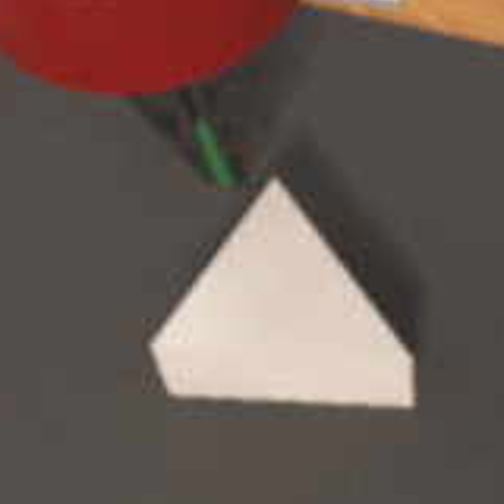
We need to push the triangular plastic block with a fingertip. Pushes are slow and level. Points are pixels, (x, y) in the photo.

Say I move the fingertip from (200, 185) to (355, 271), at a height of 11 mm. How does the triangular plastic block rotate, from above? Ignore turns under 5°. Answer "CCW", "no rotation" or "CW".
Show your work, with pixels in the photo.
In the photo, it goes mostly right.
The center of mass is at (283, 316). Projected to the push's height, it's at (285, 324).
The push's line passes above the center of mass.
Pushing right, above the center of mass, turns it clockwise.
Answer: CW
